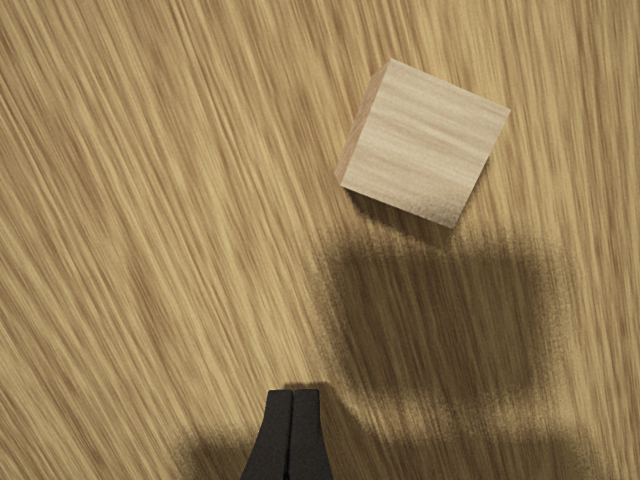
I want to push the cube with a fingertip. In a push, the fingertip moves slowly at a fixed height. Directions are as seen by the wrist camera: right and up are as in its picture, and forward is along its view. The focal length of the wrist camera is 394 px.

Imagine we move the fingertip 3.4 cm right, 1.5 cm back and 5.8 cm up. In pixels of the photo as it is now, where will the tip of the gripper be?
(429, 190)

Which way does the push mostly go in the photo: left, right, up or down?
up

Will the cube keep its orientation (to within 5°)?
No

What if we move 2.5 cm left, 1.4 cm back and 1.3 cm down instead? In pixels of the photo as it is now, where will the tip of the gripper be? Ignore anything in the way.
(191, 475)

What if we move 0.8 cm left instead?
(266, 399)
